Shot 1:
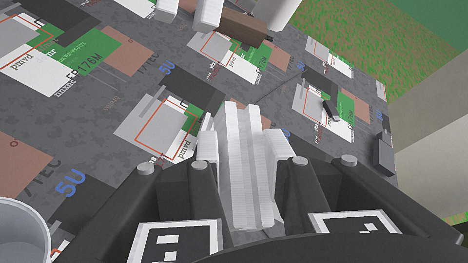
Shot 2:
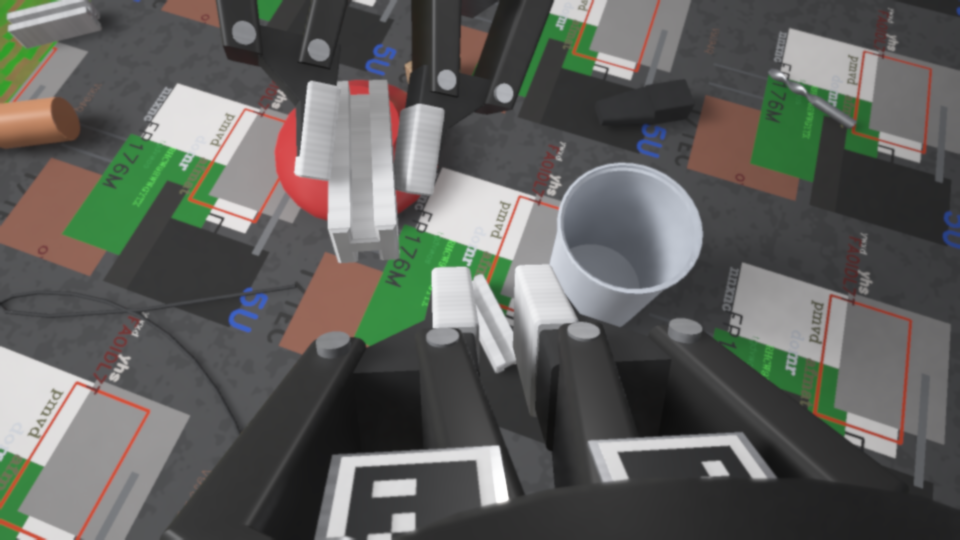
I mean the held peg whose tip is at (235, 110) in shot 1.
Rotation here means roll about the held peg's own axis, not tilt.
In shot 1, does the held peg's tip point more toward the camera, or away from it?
away
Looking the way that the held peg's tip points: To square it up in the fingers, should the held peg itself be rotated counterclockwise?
yes
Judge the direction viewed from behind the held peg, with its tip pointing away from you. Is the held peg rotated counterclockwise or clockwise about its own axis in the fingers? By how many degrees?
clockwise, 18 degrees
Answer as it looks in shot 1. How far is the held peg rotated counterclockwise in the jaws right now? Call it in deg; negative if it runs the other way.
-18
